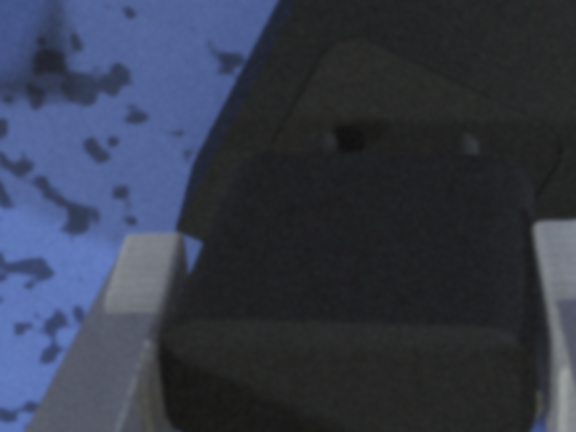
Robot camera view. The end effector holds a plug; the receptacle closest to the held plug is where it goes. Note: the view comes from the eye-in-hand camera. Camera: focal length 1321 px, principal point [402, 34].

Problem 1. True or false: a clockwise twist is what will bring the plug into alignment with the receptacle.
True
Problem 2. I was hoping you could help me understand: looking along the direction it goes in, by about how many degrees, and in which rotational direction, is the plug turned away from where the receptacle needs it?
29° counterclockwise
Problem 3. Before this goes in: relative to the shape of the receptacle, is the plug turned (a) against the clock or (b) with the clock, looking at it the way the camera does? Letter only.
a
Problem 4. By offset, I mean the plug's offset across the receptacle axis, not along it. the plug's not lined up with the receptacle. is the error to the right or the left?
to the left
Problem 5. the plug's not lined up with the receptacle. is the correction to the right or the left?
to the right
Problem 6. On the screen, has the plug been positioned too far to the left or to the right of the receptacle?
It has been positioned too far to the left.
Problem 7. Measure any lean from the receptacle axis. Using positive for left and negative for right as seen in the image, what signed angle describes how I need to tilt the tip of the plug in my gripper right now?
6°
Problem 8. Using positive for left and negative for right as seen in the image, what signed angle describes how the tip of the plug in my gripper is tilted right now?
-6°
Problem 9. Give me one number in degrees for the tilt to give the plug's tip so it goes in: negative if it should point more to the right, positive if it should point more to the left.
+6°
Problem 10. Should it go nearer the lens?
No
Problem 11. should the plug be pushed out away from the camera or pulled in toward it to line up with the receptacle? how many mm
pushed out away from the camera, 7.0 mm
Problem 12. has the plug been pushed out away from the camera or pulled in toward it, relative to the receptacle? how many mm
pulled in toward the camera, 7.0 mm
